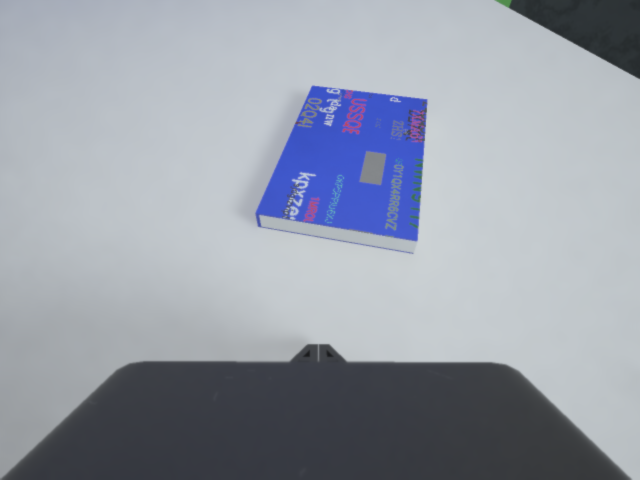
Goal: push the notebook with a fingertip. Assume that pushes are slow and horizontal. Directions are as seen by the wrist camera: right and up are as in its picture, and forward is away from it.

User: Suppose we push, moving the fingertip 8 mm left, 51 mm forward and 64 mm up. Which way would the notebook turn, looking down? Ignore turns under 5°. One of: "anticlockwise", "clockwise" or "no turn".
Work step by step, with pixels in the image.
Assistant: The push goes from (318, 350) to (303, 203).
In the image, it goes mostly up.
The center of mass is at (353, 154).
The push's line passes left of the center of mass.
Pushing up, left of the center of mass, turns it clockwise.
Answer: clockwise

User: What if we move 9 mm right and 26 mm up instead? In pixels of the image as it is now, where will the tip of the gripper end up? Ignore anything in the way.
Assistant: (339, 285)
